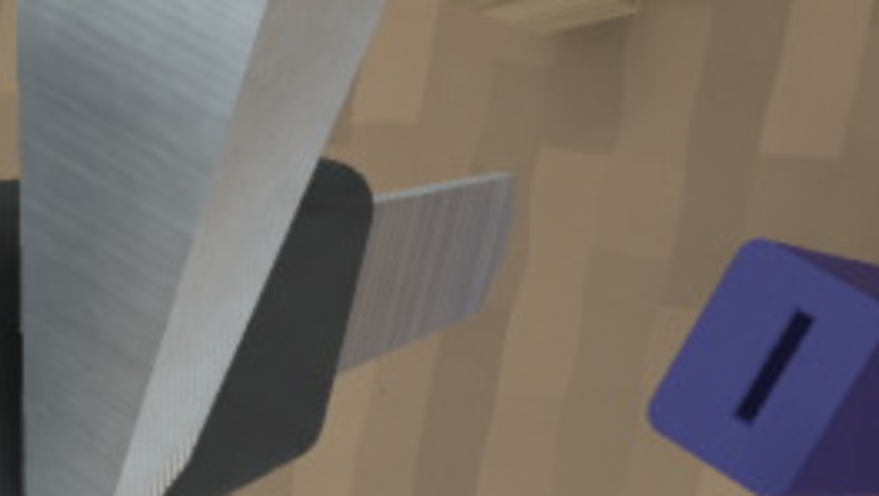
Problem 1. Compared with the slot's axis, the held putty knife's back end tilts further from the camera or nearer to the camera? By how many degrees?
17.3° nearer
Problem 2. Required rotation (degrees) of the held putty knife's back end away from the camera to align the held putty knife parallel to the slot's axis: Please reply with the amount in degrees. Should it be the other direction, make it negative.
17.3
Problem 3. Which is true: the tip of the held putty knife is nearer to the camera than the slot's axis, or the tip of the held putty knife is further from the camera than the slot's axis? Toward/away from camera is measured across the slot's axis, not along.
further
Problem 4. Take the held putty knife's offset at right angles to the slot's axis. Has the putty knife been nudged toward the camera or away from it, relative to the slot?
Away from it
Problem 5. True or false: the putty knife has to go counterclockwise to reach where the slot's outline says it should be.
False.
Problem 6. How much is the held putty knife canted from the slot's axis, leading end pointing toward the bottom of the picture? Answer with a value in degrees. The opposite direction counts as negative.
-6.5
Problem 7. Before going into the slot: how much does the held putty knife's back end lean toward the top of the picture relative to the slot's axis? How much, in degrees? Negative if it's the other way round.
-6.5
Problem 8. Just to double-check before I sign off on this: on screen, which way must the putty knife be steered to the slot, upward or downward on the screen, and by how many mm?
Downward, 9.5 mm
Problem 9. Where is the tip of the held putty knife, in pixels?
(505, 237)
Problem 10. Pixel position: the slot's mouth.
(772, 366)
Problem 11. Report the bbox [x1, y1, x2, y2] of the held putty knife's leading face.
[496, 214, 514, 259]
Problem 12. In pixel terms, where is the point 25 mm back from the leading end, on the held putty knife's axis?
(448, 255)
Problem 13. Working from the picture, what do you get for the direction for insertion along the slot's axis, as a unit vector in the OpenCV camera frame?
[0.66, 0.04, 0.75]
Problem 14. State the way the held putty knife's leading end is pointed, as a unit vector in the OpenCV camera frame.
[0.42, -0.12, 0.90]
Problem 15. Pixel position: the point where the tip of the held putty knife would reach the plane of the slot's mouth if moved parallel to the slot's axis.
(747, 282)
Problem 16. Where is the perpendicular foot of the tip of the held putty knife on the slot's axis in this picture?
(533, 339)
